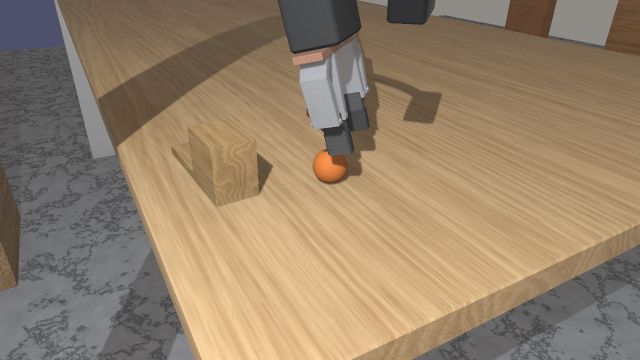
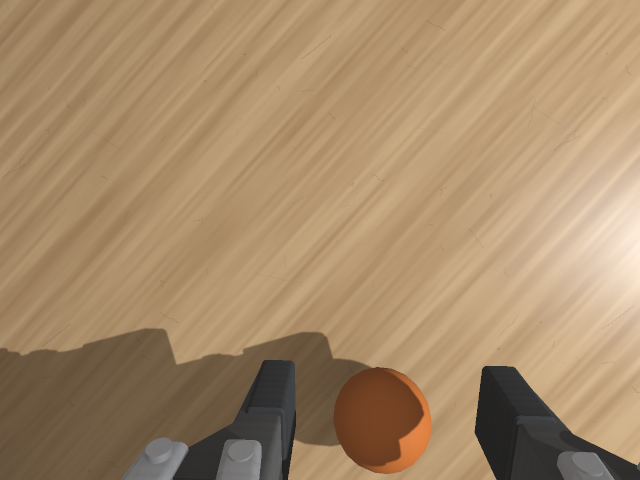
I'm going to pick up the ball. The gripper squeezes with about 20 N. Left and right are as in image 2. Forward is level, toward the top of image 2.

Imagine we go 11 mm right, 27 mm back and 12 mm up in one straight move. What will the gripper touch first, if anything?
Nothing
